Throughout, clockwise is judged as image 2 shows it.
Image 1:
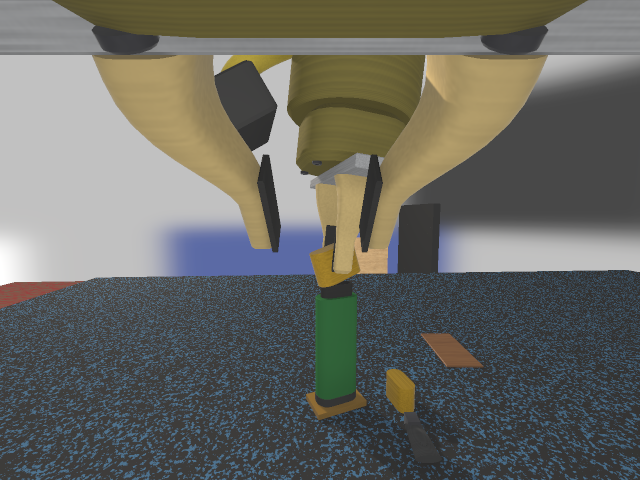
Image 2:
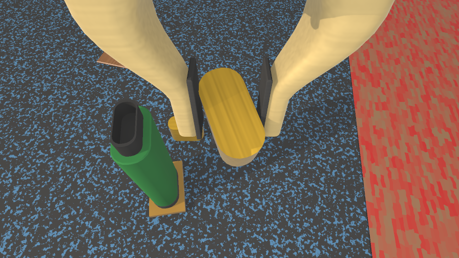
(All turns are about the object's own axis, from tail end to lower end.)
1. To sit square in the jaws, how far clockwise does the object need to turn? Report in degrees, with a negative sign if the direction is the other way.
21

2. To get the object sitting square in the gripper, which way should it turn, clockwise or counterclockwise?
clockwise
